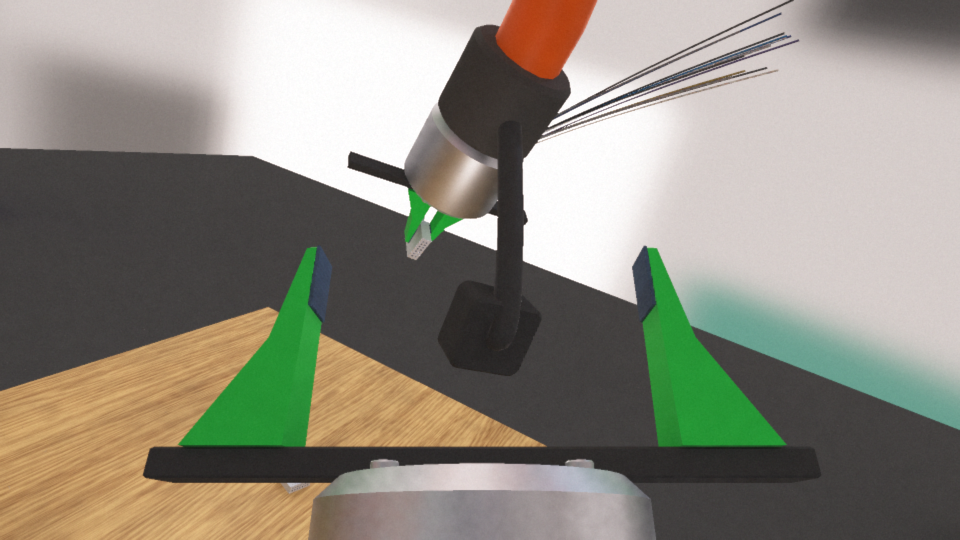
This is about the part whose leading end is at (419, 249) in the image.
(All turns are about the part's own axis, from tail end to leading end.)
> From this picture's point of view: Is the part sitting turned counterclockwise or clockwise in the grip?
clockwise
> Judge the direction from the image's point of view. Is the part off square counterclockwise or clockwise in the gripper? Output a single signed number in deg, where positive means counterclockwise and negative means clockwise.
-7
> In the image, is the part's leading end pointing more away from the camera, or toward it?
toward
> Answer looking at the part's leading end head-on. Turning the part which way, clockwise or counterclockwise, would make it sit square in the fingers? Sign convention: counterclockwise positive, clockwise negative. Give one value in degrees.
7
